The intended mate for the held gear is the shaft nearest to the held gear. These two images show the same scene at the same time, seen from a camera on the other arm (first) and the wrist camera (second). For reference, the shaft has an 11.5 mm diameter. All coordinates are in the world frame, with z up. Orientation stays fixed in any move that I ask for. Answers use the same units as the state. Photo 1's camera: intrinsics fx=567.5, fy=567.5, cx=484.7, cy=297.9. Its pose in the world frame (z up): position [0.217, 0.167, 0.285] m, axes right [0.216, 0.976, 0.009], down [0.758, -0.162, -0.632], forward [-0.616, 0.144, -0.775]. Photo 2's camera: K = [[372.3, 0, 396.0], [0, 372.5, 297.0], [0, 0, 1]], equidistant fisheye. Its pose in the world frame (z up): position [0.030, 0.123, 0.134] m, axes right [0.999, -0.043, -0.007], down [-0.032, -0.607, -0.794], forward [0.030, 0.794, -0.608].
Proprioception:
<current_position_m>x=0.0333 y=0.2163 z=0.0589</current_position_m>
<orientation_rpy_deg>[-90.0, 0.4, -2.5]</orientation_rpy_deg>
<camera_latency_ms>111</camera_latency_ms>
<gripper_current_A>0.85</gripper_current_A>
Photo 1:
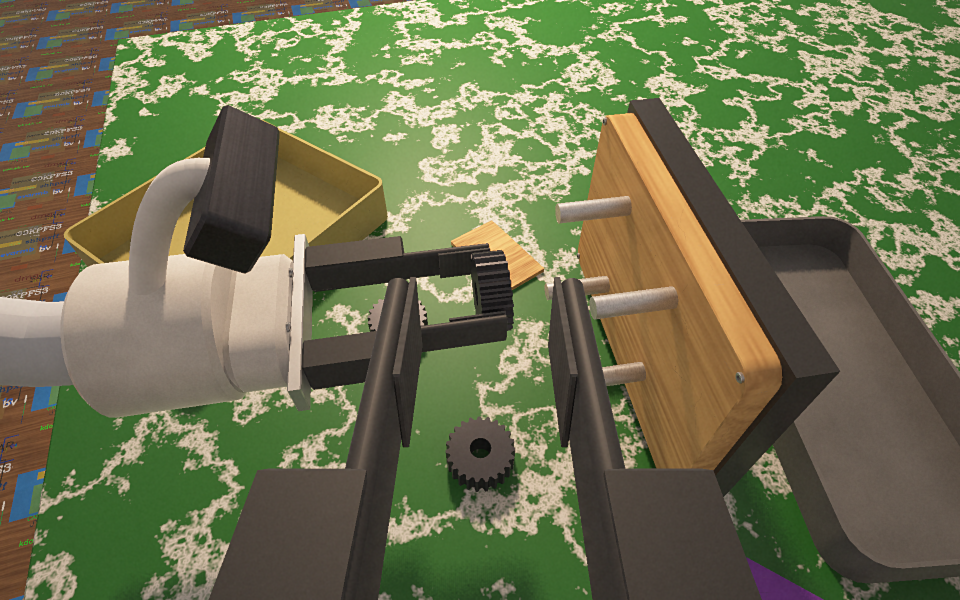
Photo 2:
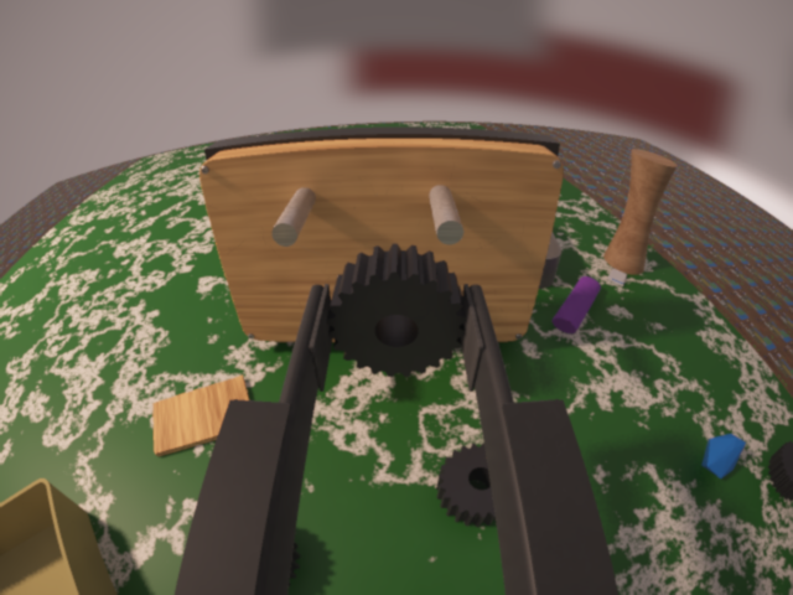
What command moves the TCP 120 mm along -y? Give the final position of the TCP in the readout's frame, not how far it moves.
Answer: x=0.0333 y=0.0963 z=0.0589
